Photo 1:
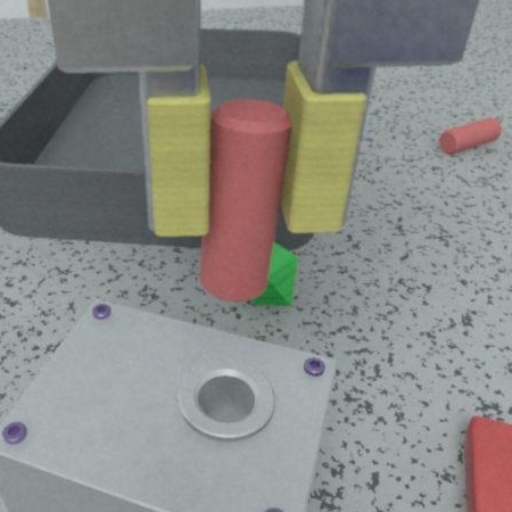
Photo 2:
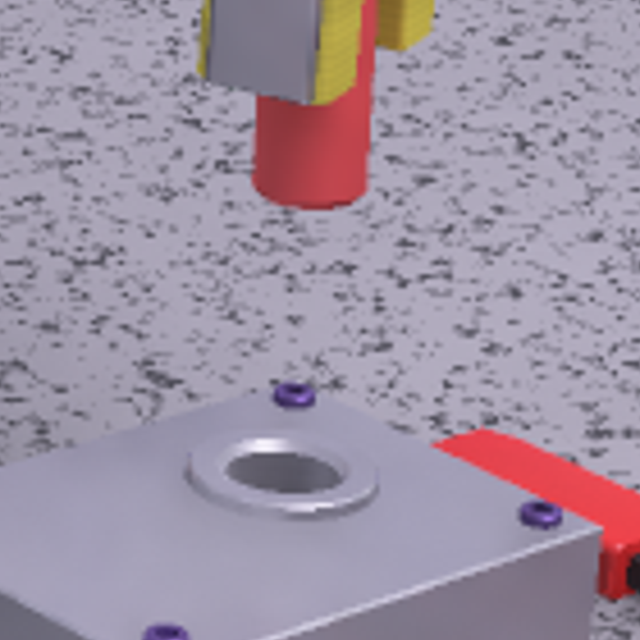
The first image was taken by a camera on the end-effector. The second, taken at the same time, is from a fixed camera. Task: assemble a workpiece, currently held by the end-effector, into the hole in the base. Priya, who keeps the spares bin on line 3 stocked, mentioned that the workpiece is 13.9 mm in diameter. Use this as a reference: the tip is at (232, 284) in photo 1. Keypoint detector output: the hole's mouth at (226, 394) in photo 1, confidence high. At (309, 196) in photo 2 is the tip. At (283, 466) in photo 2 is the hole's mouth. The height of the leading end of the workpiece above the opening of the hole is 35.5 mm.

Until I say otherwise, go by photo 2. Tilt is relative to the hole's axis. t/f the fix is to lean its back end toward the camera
true
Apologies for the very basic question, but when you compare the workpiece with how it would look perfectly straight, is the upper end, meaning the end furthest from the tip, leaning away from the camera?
Yes
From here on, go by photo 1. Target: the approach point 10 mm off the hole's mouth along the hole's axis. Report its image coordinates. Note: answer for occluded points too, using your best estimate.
(228, 367)
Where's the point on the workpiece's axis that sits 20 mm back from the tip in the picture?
(242, 198)
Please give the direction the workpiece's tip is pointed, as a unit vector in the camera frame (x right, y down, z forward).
[-0.05, 0.82, 0.57]
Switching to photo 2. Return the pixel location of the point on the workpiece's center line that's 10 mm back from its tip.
(313, 117)
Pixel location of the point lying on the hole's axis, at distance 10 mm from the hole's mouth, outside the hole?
(290, 391)
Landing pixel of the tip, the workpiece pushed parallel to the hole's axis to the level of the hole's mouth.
(284, 465)
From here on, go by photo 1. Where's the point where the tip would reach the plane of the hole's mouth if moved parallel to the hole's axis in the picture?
(226, 394)
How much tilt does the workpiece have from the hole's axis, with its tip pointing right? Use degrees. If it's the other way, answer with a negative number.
-3
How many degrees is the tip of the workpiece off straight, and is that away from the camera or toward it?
4°, toward the camera
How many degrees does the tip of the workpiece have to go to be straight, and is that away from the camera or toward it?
4°, away from the camera
